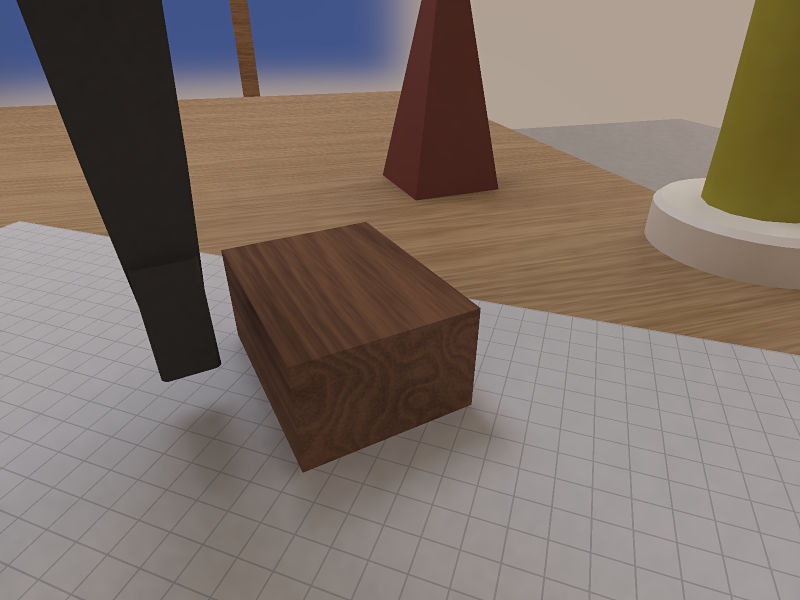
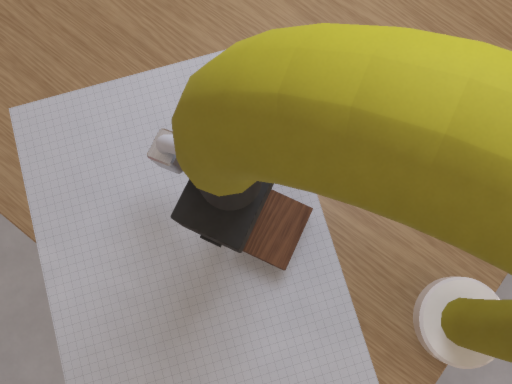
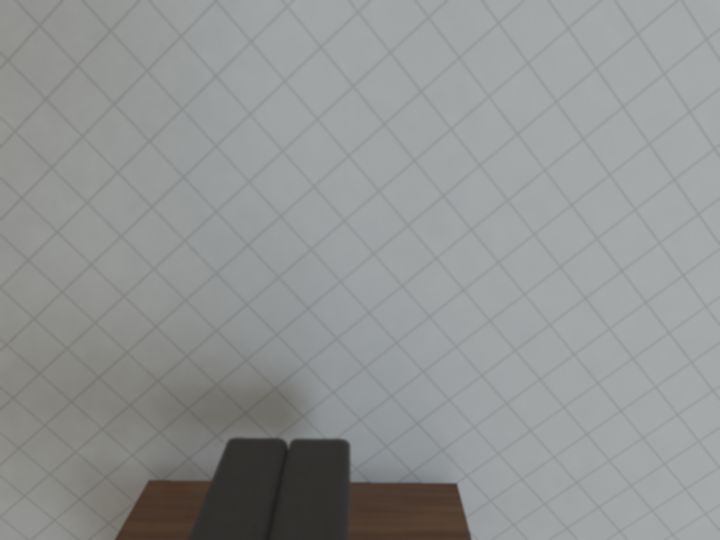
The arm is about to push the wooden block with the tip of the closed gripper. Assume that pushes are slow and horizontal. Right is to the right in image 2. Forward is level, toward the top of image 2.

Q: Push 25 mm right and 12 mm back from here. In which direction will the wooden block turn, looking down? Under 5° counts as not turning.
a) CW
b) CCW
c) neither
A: c
